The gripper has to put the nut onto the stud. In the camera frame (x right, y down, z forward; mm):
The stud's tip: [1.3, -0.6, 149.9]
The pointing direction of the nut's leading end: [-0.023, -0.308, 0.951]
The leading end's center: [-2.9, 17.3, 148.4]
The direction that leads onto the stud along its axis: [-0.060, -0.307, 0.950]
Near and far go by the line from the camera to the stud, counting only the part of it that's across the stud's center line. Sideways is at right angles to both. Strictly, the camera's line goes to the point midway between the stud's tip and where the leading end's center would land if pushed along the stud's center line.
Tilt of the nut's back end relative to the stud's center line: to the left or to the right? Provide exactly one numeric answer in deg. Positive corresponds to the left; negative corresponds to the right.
2
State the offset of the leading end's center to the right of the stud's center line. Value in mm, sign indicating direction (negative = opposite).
-6.9
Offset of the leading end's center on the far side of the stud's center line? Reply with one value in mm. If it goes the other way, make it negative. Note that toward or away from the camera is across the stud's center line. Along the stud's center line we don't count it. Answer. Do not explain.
15.8
